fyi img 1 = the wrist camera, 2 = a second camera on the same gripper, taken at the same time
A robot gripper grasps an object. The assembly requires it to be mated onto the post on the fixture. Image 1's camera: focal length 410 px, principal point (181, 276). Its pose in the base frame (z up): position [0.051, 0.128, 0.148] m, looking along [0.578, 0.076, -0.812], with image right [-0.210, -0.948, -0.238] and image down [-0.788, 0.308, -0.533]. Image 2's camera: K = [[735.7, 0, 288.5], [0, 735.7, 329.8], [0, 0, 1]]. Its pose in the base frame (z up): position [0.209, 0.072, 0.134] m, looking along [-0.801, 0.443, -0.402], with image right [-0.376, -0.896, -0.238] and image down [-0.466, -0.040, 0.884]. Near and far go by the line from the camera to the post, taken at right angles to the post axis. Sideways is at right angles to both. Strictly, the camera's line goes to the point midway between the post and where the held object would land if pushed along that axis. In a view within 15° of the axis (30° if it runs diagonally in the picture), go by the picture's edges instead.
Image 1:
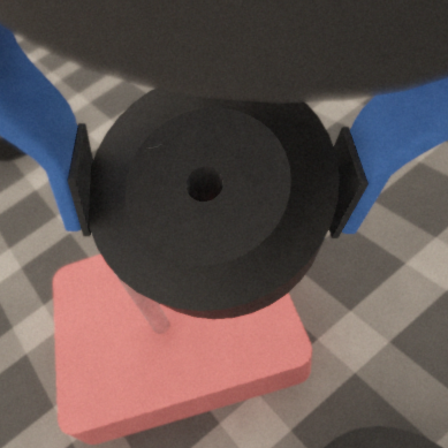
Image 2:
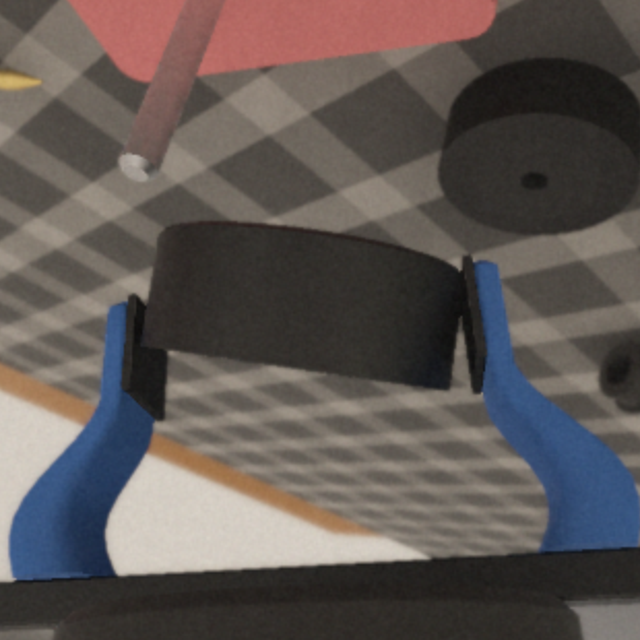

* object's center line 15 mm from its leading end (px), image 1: (207, 190)

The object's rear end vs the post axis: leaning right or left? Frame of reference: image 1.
left

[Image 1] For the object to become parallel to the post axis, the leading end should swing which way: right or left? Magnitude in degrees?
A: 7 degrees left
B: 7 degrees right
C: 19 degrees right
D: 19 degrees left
A

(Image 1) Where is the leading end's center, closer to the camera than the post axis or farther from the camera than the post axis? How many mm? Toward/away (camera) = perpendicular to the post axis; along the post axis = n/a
closer, 17.0 mm

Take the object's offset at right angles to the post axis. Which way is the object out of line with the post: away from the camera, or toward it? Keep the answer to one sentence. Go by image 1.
It is out of line toward the camera.
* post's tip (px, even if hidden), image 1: (105, 239)
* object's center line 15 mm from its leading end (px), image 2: (297, 348)
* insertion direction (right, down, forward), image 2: [0.24, -0.88, 0.40]
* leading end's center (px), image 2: (311, 257)
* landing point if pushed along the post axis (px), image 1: (222, 238)
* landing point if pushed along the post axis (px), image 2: (323, 212)
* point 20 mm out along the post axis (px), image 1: (73, 188)
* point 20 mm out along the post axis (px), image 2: (95, 272)
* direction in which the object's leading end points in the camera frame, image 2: [0.15, -0.99, 0.05]
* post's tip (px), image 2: (135, 173)

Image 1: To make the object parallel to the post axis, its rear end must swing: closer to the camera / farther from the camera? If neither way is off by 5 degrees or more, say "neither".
farther

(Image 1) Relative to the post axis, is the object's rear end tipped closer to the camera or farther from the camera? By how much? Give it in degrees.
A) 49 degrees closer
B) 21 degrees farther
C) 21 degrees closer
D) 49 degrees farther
C
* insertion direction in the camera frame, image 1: [0.24, 0.53, 0.81]
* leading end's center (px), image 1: (216, 215)

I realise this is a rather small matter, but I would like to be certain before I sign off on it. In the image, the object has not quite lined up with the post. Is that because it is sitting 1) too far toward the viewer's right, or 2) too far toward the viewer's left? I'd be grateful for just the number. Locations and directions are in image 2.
1
